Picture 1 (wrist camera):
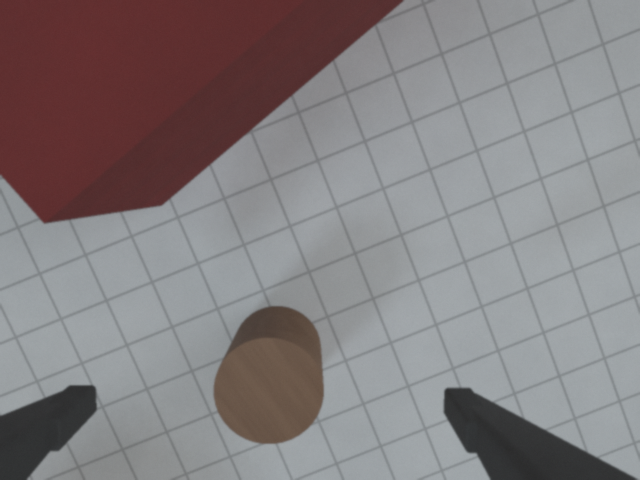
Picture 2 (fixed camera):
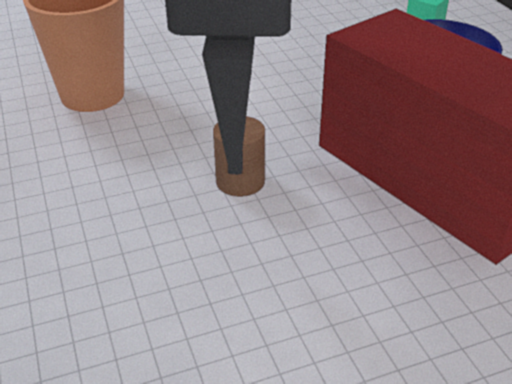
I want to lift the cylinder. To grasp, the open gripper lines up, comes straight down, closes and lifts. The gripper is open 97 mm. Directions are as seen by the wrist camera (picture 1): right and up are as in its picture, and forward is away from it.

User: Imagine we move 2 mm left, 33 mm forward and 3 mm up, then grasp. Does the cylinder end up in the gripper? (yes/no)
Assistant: yes

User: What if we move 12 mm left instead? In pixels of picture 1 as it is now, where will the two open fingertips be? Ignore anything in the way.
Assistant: (52, 399) and (399, 401)
